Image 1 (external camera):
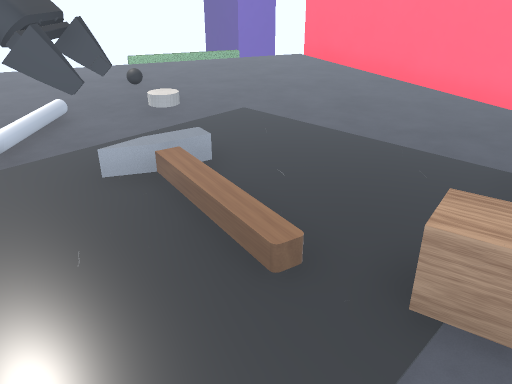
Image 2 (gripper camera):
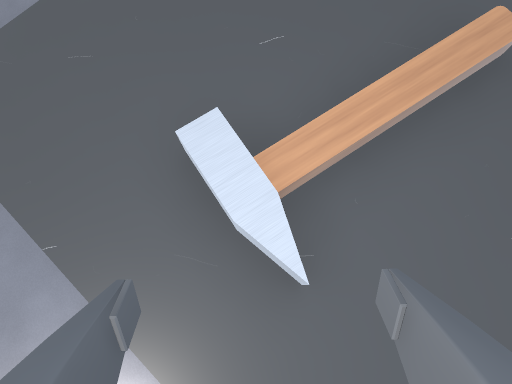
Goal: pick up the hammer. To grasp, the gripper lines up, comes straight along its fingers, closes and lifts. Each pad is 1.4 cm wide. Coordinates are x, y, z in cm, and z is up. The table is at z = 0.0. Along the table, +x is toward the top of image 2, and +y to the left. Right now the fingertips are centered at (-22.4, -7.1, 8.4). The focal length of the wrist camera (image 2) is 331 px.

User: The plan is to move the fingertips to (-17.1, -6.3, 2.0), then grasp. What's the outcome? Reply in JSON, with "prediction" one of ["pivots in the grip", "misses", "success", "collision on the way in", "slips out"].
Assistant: {"prediction": "pivots in the grip"}

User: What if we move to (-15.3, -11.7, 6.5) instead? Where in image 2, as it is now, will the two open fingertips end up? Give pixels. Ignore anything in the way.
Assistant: (279, 118) and (455, 112)

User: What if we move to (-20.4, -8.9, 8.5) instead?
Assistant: (197, 232) and (427, 223)
